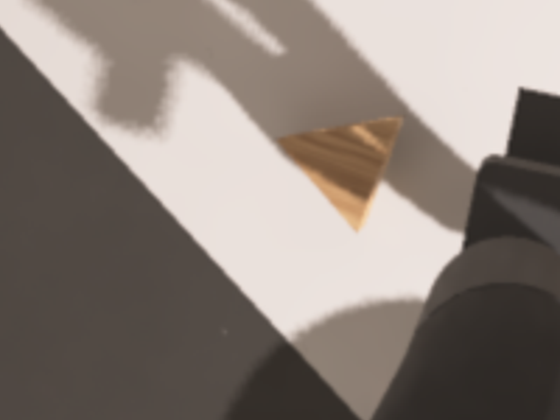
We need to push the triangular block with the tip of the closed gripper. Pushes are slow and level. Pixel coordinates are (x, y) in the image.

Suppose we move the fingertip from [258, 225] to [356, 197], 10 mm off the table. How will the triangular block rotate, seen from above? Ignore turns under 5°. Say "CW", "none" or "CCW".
CCW
